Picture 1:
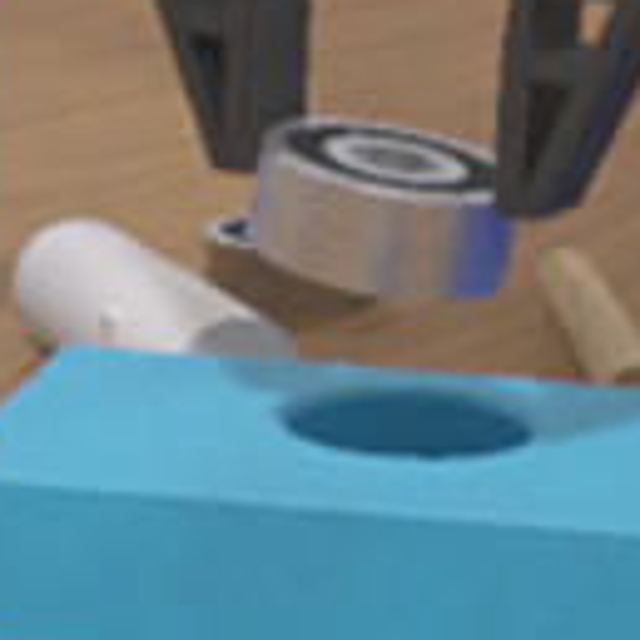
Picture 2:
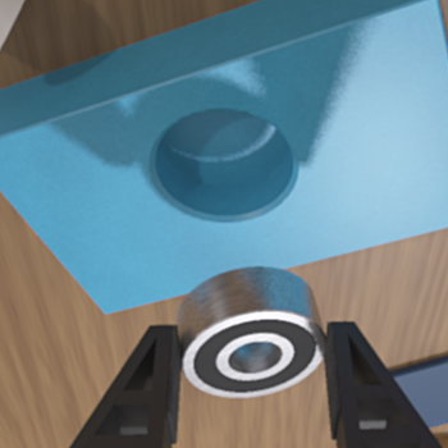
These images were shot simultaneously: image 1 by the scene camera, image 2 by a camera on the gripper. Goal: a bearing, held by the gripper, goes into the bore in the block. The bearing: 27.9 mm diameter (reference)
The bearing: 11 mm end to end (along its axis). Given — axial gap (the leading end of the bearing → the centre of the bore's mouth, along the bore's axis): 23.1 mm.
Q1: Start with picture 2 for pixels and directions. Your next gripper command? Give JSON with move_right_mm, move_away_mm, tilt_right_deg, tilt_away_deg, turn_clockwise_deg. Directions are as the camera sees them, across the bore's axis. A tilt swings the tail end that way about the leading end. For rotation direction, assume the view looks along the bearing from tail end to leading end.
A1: {"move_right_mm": -4.9, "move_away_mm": -17.7, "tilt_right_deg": -9, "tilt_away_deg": 0, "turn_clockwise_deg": 0}

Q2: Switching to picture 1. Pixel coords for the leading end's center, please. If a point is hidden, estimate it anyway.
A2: x=377, y=256

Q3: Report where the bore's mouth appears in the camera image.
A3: x=409, y=421

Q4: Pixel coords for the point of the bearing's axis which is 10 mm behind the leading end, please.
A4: x=394, y=165

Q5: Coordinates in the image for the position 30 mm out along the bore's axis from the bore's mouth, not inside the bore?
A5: x=422, y=162

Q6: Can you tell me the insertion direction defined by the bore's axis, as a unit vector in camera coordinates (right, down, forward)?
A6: [-0.06, 0.96, 0.28]

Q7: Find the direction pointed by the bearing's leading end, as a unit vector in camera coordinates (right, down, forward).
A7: [-0.20, 0.92, 0.33]

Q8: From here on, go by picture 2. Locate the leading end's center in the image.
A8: x=247, y=313

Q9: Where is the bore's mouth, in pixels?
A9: x=224, y=169

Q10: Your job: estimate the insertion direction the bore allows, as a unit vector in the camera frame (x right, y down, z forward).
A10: [-0.03, -0.73, 0.68]

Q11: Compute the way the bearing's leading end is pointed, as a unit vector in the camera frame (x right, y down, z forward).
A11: [-0.18, -0.72, 0.67]

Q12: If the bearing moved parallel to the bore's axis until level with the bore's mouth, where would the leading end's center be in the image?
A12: x=246, y=231

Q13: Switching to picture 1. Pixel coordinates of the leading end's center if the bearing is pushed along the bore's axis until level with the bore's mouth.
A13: x=368, y=464

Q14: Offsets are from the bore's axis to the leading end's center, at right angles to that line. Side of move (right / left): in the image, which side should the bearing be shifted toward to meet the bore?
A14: Right

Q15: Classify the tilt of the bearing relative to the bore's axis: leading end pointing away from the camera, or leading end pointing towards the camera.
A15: Away
